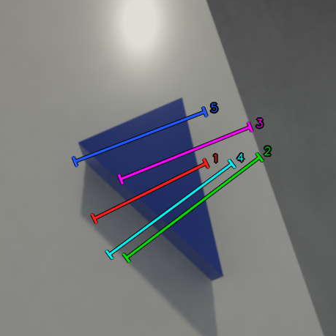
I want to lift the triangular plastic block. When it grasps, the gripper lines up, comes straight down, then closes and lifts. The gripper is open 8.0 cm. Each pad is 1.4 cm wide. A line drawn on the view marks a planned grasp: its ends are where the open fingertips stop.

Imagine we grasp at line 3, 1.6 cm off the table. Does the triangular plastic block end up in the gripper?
No
